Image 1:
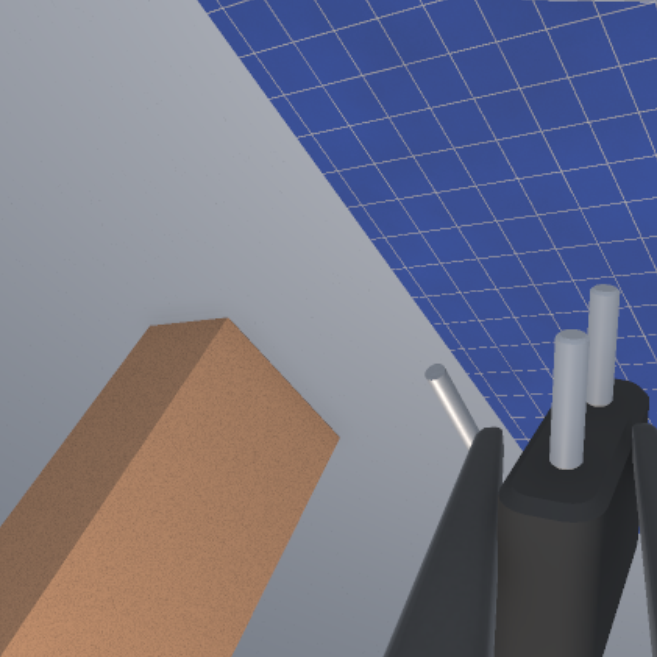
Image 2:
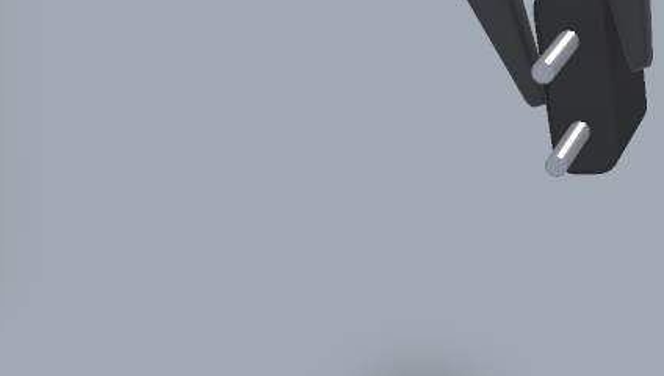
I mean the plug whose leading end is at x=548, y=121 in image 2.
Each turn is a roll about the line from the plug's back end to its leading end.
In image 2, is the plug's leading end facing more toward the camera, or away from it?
toward
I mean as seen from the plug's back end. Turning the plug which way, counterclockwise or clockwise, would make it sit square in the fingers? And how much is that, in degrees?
clockwise, 15.3°
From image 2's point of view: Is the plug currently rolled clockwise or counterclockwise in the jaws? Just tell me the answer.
clockwise
